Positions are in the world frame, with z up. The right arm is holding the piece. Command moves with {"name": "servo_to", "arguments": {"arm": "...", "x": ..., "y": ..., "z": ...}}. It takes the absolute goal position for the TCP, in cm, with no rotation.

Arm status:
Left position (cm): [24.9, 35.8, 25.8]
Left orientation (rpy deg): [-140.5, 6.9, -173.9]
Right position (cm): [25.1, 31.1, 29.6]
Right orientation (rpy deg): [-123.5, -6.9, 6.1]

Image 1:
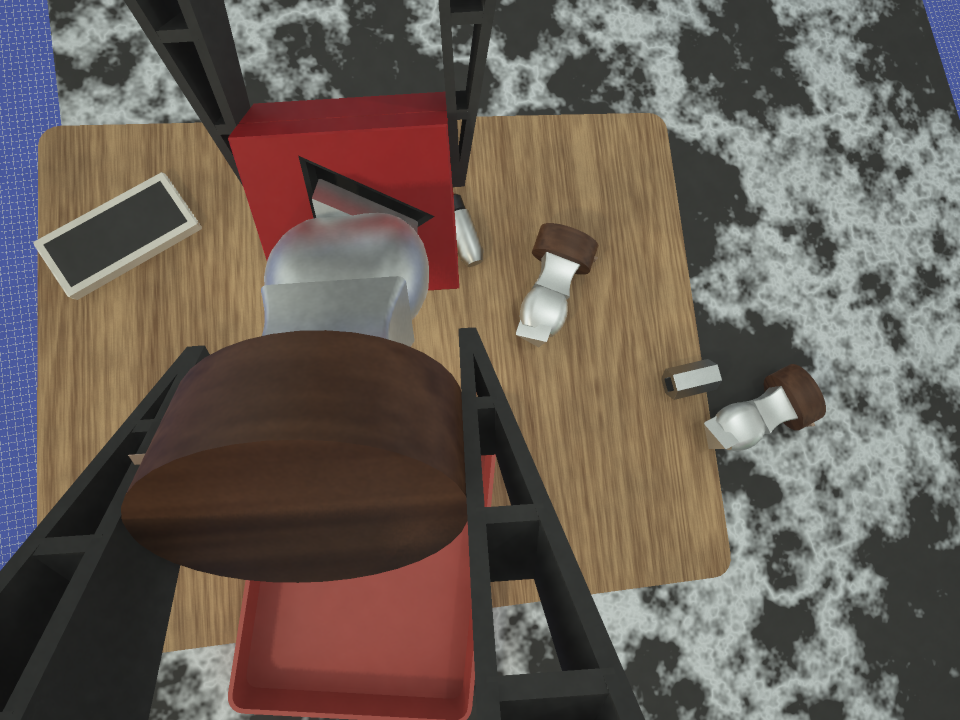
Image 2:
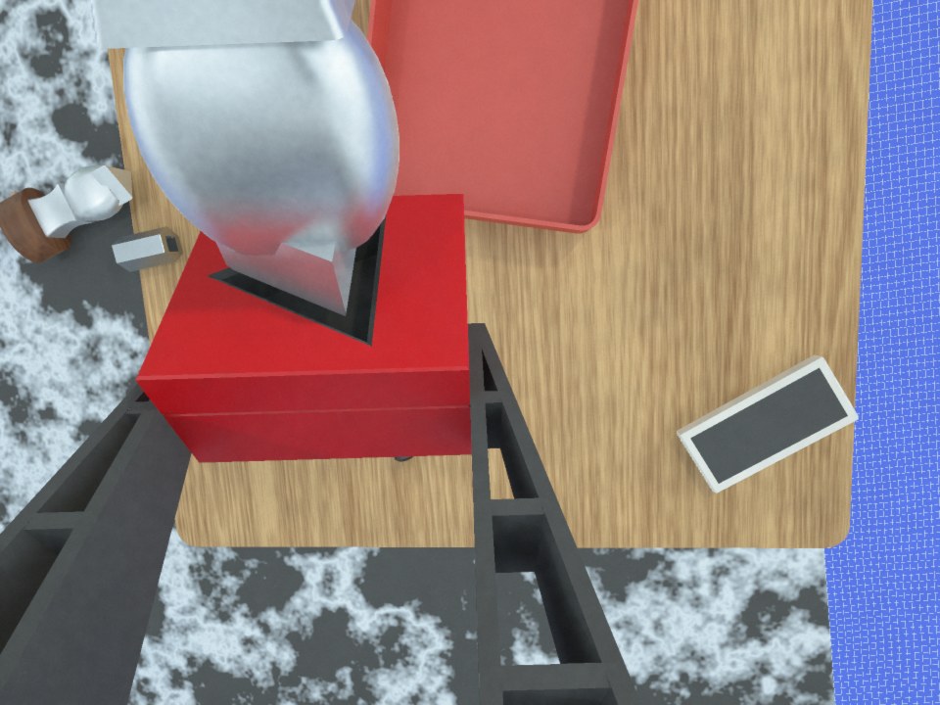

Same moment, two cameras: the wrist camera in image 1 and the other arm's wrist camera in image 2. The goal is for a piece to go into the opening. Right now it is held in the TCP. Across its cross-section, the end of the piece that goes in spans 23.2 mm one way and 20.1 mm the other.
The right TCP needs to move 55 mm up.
{"name": "servo_to", "arguments": {"arm": "right", "x": 25.1, "y": 31.1, "z": 35.1}}
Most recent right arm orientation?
[-123.5, -6.9, 6.1]
